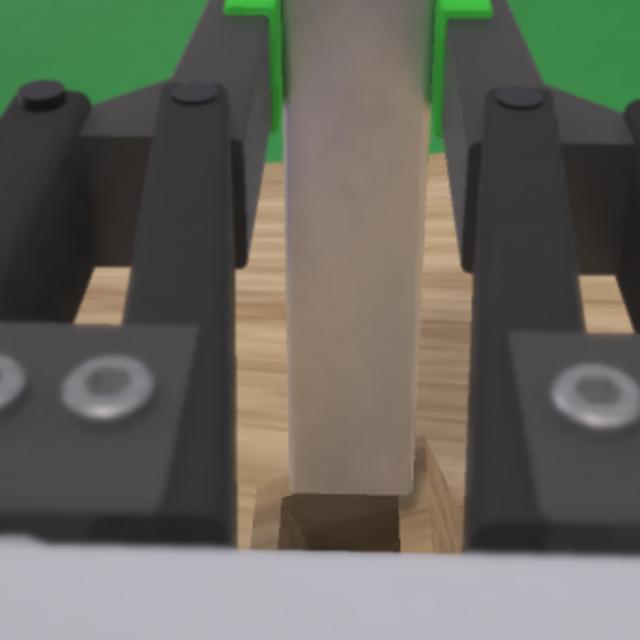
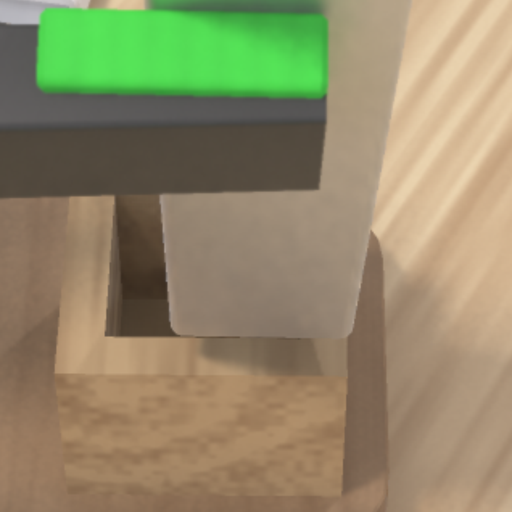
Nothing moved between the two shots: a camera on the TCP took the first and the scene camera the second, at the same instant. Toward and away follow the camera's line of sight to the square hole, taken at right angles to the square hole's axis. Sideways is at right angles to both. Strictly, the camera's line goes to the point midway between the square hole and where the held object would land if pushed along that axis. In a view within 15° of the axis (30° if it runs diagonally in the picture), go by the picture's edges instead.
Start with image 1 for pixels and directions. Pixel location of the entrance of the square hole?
(337, 529)
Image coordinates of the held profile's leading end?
(351, 450)
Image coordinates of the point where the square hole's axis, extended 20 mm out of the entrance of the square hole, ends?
(291, 445)
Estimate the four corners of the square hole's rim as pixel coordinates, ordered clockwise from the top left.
(281, 497), (397, 464), (401, 565), (273, 600)
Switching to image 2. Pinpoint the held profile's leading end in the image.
(263, 250)
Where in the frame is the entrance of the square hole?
(205, 263)
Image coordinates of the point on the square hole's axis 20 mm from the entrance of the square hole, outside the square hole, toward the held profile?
(201, 144)
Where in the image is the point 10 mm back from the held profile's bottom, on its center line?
(264, 220)
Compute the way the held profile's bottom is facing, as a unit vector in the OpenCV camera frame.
[-0.04, 0.30, 0.95]
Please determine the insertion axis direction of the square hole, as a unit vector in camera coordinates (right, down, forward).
[-0.02, 0.64, 0.77]
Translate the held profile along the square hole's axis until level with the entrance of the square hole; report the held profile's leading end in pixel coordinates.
(262, 305)
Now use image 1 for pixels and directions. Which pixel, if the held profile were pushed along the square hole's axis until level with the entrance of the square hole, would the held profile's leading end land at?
(372, 490)
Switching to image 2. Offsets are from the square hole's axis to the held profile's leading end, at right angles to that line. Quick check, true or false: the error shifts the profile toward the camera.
True
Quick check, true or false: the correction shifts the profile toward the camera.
False
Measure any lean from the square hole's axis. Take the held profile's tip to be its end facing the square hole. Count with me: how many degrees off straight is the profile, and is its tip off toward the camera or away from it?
22 degrees, away from the camera.
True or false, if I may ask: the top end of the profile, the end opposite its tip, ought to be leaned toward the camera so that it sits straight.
False
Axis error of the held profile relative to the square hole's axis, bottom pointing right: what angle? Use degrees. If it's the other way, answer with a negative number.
0
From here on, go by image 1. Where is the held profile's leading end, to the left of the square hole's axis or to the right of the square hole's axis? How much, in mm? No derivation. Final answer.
8.2 mm right
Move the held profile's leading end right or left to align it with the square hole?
Left
